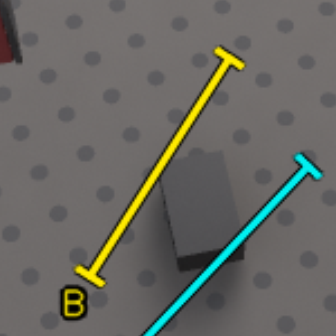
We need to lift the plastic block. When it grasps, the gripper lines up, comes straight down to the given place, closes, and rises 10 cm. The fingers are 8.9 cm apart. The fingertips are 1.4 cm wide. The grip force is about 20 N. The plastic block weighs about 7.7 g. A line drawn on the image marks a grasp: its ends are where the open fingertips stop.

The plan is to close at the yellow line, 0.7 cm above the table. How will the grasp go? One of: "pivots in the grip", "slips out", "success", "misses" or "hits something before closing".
slips out
